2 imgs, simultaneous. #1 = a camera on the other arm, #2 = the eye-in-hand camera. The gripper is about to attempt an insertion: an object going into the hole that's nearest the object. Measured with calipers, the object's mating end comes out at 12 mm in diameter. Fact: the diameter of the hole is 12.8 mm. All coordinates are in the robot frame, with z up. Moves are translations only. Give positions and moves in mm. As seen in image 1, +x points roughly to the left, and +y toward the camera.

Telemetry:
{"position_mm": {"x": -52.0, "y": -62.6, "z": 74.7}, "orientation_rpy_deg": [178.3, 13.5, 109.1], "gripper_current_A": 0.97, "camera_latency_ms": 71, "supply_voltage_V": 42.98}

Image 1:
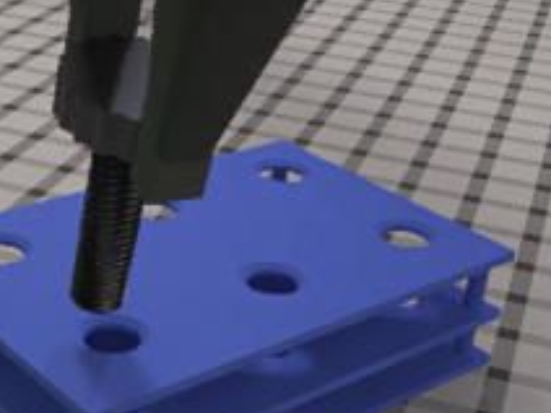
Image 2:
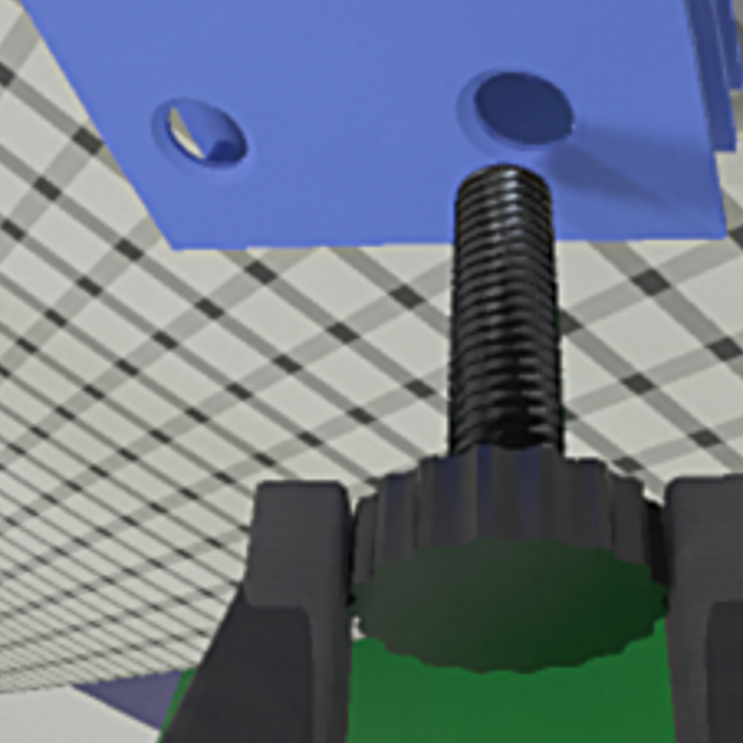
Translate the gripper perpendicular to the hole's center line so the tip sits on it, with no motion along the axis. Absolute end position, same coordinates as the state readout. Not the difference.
{"x": -55.7, "y": -63.9, "z": 74.7}
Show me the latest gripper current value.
0.97 A
